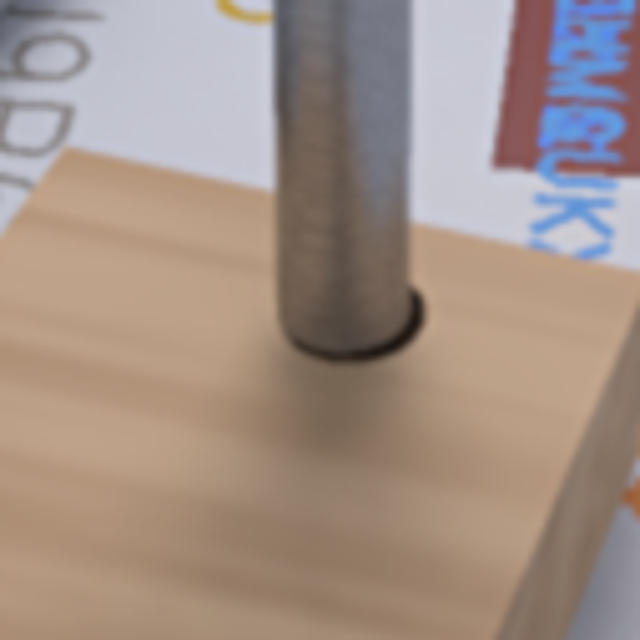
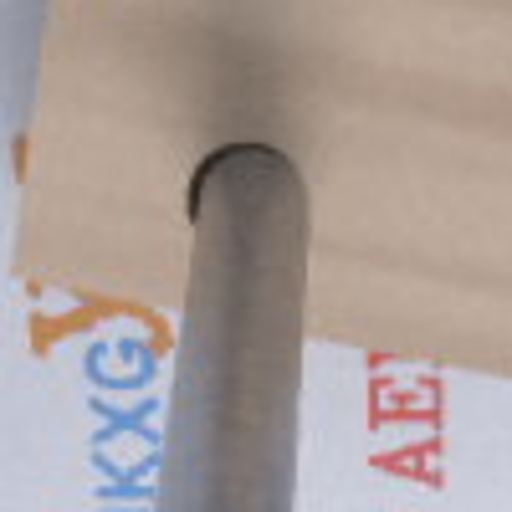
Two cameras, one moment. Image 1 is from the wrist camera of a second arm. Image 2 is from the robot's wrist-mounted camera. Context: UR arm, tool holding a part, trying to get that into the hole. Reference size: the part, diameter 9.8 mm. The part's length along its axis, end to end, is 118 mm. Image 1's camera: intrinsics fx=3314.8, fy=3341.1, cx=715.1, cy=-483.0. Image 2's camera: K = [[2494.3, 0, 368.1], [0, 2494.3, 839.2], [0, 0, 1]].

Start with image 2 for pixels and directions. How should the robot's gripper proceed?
Shift the part 0.7 mm to the left. Then slide it straight in.
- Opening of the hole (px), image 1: (352, 313)
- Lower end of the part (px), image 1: (343, 308)
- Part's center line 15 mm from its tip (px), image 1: (343, 138)
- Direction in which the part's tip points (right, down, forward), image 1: [-0.05, 0.90, 0.42]
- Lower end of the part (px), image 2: (255, 204)
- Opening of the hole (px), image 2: (247, 202)
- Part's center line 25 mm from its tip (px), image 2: (243, 317)
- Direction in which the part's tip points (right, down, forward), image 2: [0.00, -0.57, 0.82]
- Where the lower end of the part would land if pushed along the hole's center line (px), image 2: (255, 203)
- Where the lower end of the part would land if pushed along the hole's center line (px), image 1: (343, 311)
